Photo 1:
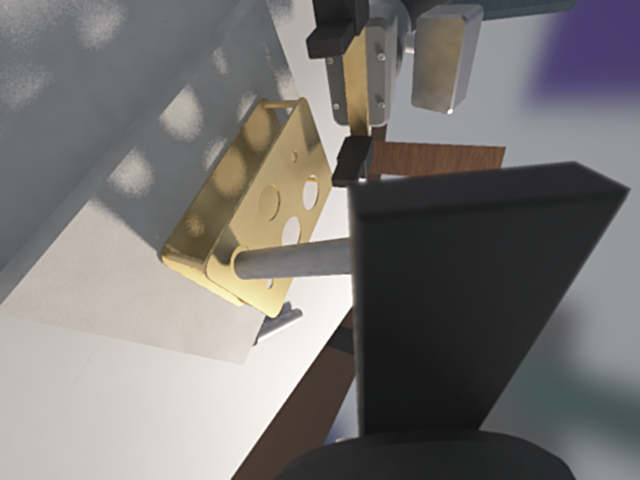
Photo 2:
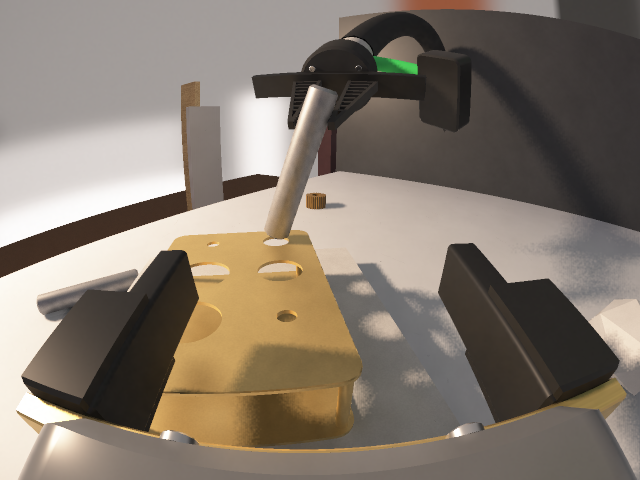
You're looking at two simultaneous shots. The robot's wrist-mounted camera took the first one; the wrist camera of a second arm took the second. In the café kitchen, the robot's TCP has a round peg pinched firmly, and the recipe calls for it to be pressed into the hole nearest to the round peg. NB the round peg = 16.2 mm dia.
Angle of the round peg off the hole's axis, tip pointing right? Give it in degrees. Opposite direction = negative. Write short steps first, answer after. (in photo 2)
Tip at (275, 233)
50 mm back along its center line: (299, 159)
If it were straight, that would be at (274, 153)
The difference has a component of 25.1 px right
At about 1.74 px/mm, that's 25.1 / 1.74 = 14.4 mm
Its tail end leans asin(14.4 / 50) = 17° that way, so its tip points left
Answer: -17
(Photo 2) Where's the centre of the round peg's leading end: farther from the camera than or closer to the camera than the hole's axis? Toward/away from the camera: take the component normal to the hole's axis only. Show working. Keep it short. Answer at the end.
Photo 2: tip at (275, 233), hole at (276, 240)
Photo 1: tip at (243, 265), hole at (241, 259)
Let g be the gap along the axis, d the offset away from photo 2's camera, and s the offset to the right in photo 2
s ≈ 0.1 mm
In photo 2 it looks 4.5 mm out along the axis: 0.93 g + 0.37 d = 4.5
In photo 1 it looks 3.2 mm across the axis (down is positive): 0.95 d - 0.31 s = 3.2
Solving: g = 3.5 mm, d = 3.4 mm
Answer: Farther
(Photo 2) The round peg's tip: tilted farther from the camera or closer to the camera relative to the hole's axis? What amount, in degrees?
Farther, 10°
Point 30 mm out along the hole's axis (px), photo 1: (285, 271)
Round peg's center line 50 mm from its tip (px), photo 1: (317, 258)
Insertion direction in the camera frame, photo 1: [-0.90, -0.19, 0.40]
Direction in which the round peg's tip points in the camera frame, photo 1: [-0.83, 0.11, 0.54]
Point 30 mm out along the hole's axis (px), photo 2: (274, 193)
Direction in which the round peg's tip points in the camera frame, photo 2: [-0.33, 0.83, 0.45]
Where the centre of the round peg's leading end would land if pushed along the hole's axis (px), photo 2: (276, 238)
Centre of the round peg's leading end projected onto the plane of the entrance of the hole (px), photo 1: (238, 264)
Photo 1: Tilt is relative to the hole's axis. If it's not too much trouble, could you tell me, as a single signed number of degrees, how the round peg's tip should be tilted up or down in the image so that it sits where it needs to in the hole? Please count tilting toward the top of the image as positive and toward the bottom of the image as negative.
+14°
